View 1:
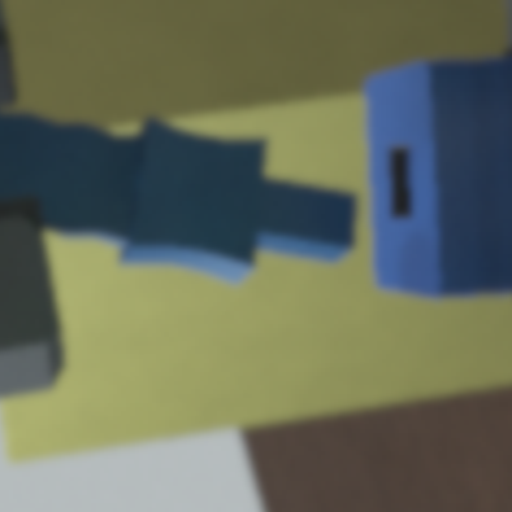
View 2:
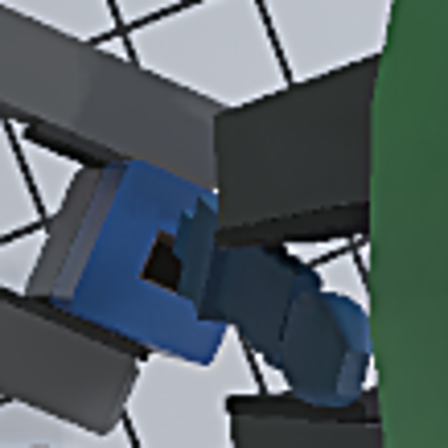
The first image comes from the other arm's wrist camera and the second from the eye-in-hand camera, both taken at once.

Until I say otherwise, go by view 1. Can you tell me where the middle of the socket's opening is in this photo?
(399, 181)
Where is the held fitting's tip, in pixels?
(347, 228)
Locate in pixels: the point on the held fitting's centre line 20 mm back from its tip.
(120, 188)
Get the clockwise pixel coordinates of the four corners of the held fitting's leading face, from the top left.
(340, 208), (359, 193), (354, 249), (336, 263)
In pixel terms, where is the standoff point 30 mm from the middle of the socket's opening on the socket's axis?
(53, 200)
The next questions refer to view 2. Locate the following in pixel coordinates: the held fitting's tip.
(197, 233)
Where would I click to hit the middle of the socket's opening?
(171, 263)
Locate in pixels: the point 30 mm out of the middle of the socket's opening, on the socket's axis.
(273, 271)
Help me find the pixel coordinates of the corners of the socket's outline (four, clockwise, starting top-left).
(160, 231), (202, 250), (183, 295), (140, 276)
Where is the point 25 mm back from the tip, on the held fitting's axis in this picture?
(254, 284)
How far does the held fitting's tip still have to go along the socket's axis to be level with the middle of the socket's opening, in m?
0.0049 m
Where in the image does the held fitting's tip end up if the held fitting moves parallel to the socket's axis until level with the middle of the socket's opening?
(183, 233)
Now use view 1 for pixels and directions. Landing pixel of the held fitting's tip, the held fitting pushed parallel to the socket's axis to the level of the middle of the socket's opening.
(402, 225)
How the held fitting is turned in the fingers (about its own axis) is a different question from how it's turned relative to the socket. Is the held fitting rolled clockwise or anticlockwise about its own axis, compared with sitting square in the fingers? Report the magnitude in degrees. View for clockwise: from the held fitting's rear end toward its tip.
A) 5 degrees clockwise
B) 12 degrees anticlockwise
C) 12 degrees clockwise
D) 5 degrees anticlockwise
C
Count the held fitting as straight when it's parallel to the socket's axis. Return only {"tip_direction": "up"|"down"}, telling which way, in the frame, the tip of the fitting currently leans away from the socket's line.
{"tip_direction": "down"}
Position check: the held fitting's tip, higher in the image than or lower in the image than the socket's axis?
Lower
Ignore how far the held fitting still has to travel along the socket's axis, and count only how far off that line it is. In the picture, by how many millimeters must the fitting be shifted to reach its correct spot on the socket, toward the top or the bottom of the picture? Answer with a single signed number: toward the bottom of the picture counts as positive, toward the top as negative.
-3.8 mm
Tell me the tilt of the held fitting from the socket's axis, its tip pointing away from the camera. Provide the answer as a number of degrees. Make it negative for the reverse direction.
2
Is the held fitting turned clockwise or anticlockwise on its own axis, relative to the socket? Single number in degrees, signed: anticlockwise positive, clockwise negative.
16
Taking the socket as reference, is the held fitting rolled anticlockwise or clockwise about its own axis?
Anticlockwise
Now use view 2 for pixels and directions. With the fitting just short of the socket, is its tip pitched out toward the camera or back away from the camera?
Back away from the camera
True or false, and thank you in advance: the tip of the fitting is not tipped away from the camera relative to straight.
False
